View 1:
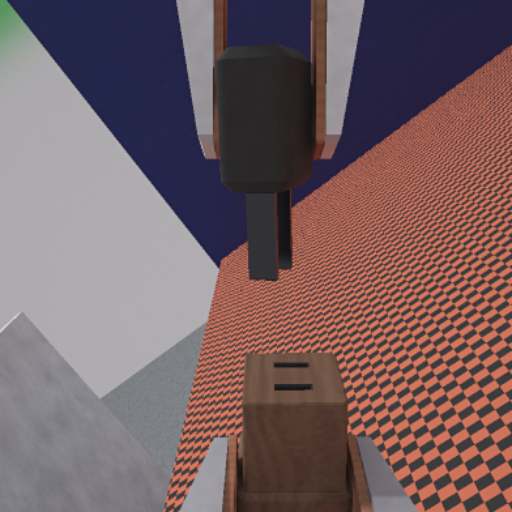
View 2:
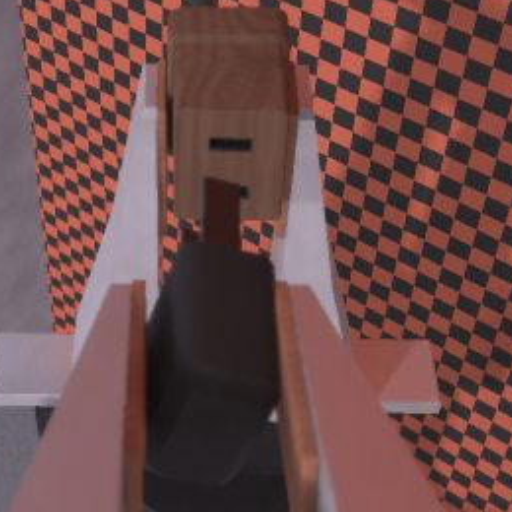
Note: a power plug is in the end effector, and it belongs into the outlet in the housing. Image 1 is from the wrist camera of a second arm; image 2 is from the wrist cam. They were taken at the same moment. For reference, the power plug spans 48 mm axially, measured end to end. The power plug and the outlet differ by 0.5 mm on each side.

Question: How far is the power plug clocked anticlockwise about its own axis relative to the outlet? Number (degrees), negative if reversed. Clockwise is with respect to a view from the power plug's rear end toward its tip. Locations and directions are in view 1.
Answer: -16
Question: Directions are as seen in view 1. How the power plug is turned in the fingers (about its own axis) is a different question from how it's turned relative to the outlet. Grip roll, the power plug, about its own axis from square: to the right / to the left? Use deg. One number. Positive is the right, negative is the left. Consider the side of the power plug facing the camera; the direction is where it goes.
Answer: -16
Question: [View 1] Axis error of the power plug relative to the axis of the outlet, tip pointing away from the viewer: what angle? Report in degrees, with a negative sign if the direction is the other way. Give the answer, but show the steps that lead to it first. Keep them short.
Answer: If it were straight, the power plug would be seen about 76° from end-on
It's seen about 79° from end-on
Its rear end leans 79 - 76 = 3° away from the viewer, so its tip points toward the viewer
Answer: -3
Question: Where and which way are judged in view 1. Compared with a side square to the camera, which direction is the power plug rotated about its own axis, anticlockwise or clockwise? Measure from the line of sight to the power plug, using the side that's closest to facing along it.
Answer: Clockwise
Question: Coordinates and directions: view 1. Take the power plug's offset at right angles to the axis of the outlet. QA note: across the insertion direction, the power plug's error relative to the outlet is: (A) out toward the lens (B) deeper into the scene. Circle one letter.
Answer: B
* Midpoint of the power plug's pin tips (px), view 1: (271, 274)
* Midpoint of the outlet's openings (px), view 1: (292, 375)
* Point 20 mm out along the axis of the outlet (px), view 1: (292, 287)
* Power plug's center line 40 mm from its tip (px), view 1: (266, 87)
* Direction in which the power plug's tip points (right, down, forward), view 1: [0.04, 0.97, 0.25]
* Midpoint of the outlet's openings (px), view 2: (229, 169)
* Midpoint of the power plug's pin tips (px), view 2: (209, 208)
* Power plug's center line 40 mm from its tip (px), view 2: (206, 397)
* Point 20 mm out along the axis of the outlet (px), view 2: (232, 247)
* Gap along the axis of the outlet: 20.2 mm
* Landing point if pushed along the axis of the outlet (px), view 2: (207, 129)
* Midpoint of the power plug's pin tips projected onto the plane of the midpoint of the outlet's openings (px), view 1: (271, 359)
